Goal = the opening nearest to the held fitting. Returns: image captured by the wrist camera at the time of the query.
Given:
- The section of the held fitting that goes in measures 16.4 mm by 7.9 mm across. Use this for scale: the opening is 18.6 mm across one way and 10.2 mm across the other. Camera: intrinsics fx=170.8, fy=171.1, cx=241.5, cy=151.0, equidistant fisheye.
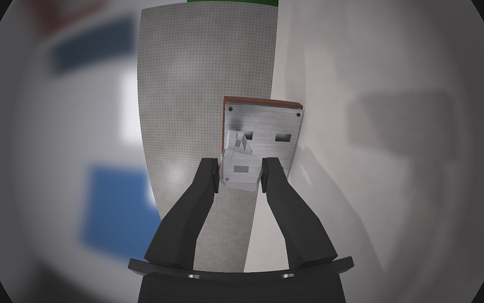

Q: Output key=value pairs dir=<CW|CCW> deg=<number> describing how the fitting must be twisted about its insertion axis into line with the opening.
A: dir=CCW deg=13

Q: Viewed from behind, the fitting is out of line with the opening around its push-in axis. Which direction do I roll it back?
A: Counterclockwise

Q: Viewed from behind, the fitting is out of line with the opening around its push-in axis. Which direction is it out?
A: Clockwise

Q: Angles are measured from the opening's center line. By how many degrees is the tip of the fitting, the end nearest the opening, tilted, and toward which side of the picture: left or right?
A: 3° to the left

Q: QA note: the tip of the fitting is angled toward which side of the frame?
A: Left

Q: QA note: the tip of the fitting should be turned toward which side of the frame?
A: Right

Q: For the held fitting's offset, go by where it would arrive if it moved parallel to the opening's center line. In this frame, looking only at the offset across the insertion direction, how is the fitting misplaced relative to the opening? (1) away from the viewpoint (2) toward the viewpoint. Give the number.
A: 2

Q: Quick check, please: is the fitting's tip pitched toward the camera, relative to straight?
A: No

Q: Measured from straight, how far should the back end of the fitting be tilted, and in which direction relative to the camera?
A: 6°, away from the camera

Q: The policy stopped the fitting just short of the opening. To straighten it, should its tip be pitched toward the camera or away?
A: Its tip should be pitched toward the camera.

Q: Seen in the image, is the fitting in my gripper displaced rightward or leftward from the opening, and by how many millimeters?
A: Leftward, 10.0 mm

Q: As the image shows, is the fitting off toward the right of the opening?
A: No

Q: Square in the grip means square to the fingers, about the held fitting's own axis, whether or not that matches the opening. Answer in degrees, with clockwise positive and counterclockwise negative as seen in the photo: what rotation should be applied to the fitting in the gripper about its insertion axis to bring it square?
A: -17°

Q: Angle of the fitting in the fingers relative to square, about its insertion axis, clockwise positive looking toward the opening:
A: +17°
